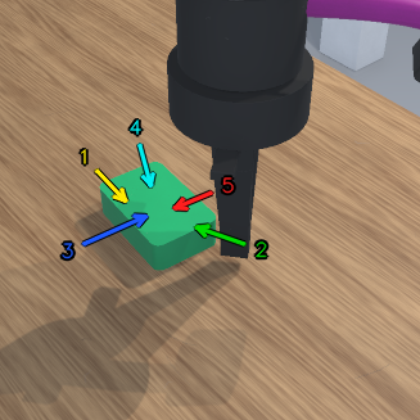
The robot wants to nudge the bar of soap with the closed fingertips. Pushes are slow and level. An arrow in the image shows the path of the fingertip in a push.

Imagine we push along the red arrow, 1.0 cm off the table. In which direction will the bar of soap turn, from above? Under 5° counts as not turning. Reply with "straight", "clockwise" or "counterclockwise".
straight
